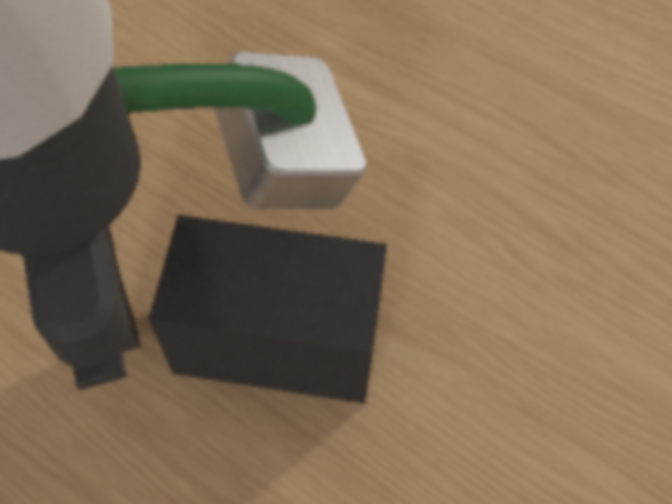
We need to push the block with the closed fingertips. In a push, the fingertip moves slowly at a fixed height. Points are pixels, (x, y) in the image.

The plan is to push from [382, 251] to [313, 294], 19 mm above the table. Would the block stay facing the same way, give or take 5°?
No
